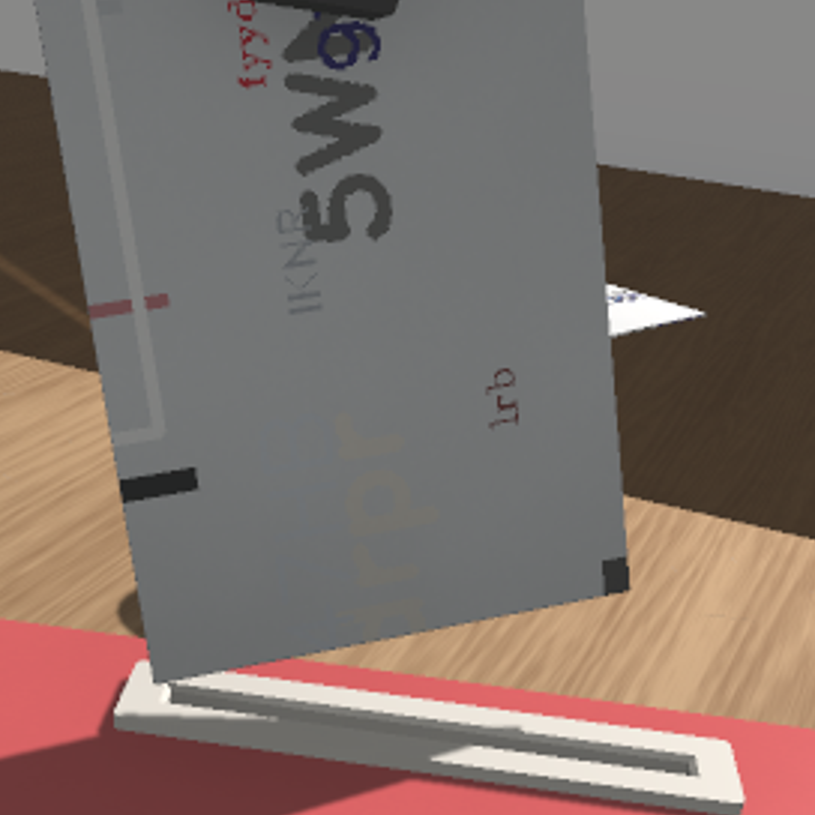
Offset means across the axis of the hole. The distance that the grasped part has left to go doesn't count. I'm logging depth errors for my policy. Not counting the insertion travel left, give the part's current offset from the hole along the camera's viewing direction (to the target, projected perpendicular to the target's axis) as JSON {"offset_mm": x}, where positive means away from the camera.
{"offset_mm": 6}
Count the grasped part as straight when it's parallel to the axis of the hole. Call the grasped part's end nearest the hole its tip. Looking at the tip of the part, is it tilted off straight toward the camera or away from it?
Toward
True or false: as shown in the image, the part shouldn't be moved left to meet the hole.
True
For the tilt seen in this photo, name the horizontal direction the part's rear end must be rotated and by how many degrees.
Right, 14°
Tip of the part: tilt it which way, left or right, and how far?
14° to the left
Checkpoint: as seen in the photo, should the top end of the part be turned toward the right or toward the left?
right
